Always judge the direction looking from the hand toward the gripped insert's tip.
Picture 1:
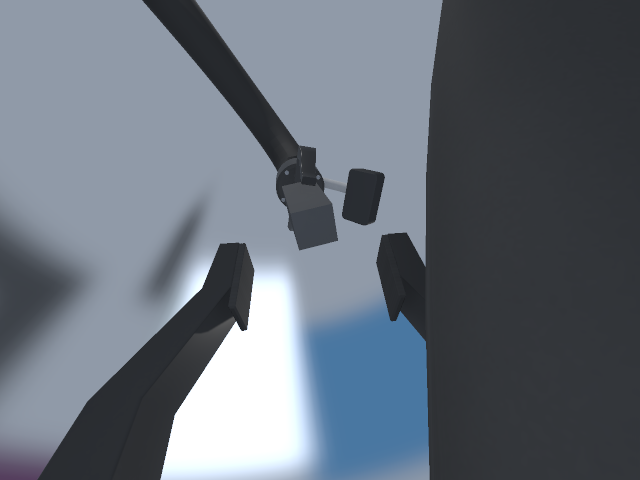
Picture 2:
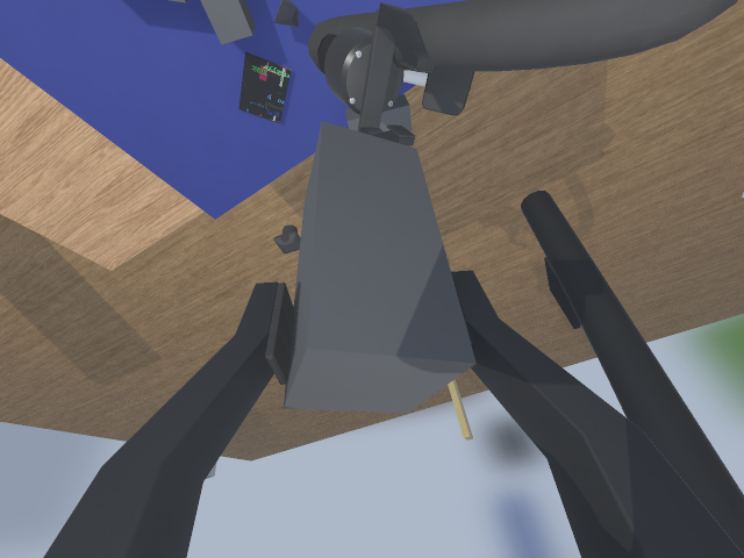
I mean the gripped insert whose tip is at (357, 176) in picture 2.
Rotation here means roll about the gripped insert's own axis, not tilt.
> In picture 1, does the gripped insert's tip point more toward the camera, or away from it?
Toward
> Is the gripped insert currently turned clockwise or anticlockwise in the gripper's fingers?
Clockwise
